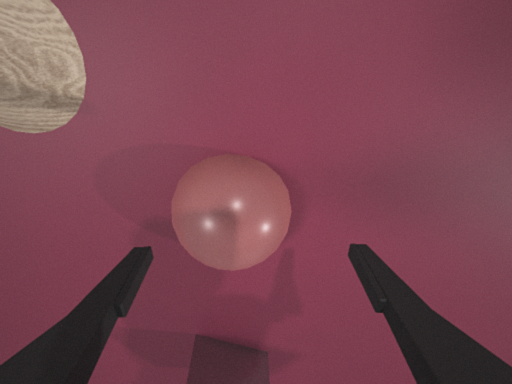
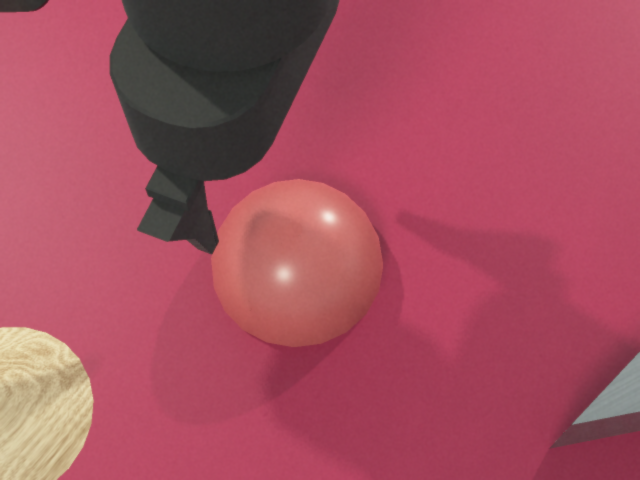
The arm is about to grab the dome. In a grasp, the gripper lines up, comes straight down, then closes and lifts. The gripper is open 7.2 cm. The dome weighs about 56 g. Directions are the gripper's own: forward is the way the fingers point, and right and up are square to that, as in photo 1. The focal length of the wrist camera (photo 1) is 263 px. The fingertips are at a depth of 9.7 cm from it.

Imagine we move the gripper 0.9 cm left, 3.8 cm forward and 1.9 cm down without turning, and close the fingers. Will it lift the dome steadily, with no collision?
No
